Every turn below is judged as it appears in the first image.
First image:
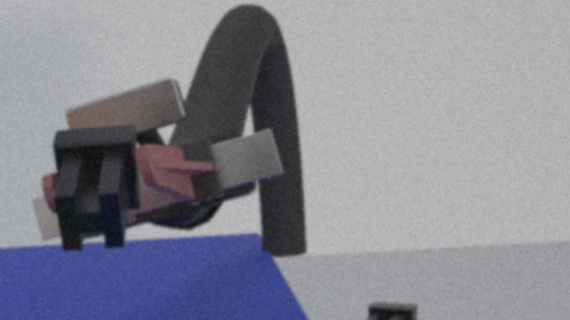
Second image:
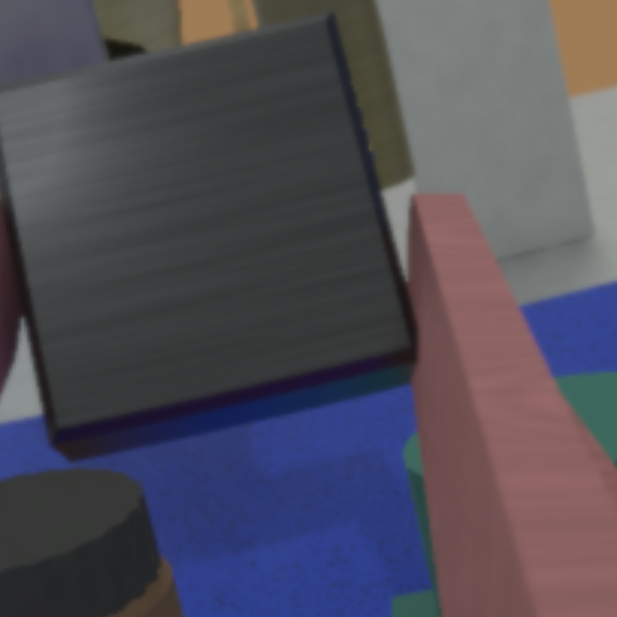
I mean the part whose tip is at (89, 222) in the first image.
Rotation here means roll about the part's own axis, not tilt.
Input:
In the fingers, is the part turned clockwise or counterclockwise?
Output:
Clockwise
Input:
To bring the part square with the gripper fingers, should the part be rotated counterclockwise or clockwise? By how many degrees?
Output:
Counterclockwise, 14 degrees
